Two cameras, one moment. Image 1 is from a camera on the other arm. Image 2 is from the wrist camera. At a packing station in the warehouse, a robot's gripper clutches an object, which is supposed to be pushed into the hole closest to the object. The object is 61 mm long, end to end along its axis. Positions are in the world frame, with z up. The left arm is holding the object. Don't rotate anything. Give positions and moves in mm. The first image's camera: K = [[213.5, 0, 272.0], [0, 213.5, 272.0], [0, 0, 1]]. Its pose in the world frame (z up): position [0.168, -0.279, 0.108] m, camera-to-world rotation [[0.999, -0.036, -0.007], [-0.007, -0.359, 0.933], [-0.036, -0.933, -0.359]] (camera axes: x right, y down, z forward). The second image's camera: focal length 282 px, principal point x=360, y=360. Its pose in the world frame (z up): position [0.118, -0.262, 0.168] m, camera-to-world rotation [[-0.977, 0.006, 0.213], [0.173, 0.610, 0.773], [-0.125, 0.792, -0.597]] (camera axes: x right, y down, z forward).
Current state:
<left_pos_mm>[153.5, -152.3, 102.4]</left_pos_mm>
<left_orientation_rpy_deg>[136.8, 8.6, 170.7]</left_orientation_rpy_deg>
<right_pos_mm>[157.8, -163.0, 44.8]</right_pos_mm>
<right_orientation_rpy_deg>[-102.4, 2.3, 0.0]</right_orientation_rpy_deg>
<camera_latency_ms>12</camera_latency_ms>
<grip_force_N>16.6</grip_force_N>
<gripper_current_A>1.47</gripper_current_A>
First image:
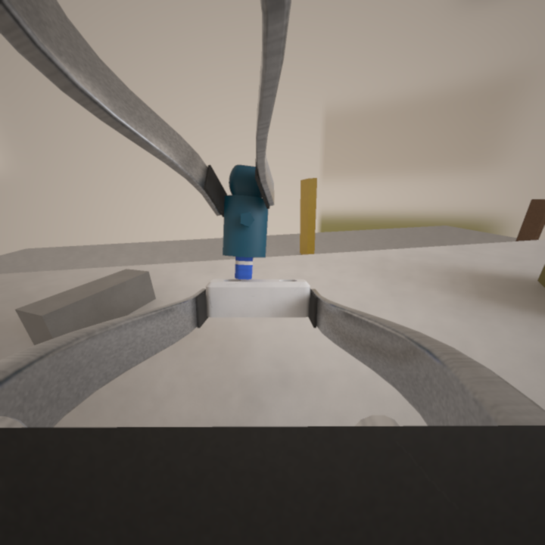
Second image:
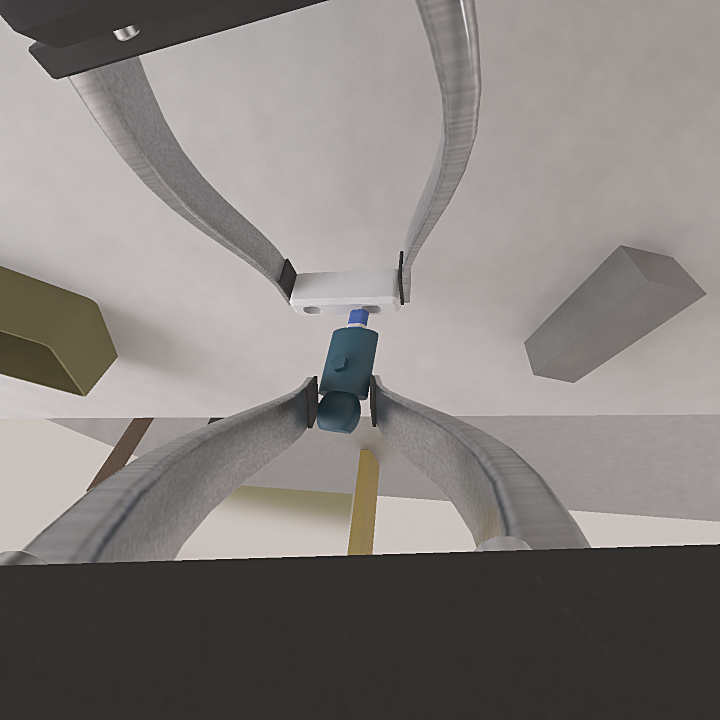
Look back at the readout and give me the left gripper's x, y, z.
[153.5, -152.3, 102.4]
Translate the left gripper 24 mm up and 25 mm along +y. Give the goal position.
[153.5, -127.3, 126.4]
